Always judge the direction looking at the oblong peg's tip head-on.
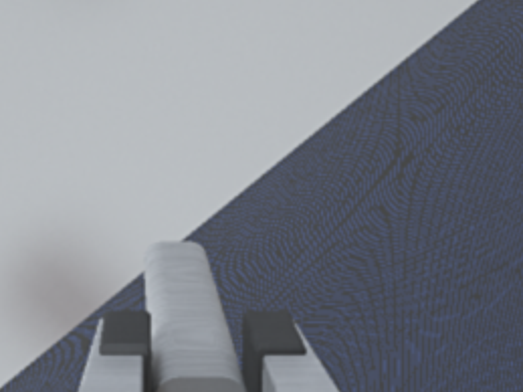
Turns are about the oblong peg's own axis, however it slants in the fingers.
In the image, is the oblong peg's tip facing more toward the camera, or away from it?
Away
